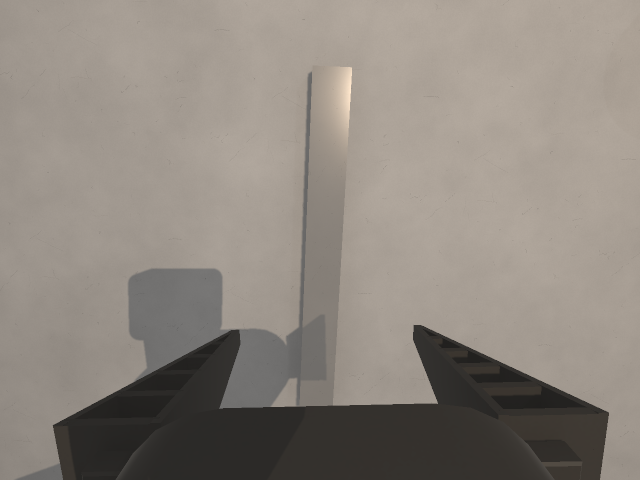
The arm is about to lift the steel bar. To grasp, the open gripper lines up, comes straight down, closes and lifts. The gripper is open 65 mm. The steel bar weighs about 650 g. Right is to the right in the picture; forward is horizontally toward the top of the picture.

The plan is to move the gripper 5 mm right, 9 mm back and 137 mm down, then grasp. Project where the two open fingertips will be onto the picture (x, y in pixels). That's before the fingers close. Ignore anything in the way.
[286, 265] and [373, 262]

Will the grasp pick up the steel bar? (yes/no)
yes
